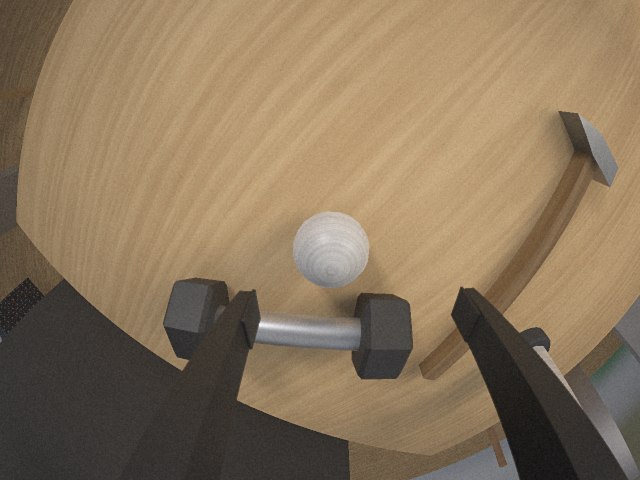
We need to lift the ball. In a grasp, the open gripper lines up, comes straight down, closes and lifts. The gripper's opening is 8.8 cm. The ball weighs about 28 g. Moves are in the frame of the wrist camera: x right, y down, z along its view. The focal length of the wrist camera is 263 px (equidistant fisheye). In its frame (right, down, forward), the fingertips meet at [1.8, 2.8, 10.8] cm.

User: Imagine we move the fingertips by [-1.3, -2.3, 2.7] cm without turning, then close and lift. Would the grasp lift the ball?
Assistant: No.
